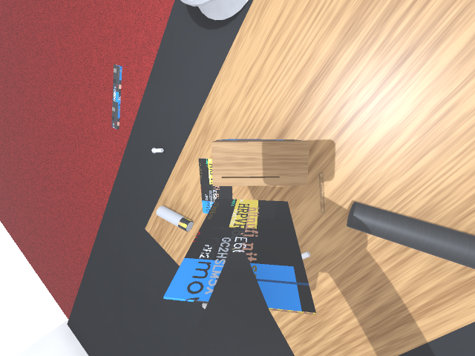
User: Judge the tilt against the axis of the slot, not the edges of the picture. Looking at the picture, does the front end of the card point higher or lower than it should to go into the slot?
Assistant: higher

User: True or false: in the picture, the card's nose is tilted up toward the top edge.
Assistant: True

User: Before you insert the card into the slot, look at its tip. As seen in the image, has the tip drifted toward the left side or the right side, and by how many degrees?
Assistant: The right side, 7 degrees

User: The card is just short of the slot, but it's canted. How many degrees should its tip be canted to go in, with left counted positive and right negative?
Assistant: +7°

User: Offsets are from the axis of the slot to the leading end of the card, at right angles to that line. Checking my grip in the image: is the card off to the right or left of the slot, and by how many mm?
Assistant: Left, 2.5 mm

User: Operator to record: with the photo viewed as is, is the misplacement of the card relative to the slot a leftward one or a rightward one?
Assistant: Leftward

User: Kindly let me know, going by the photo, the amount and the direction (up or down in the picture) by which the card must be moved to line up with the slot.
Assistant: Up, 8.5 mm
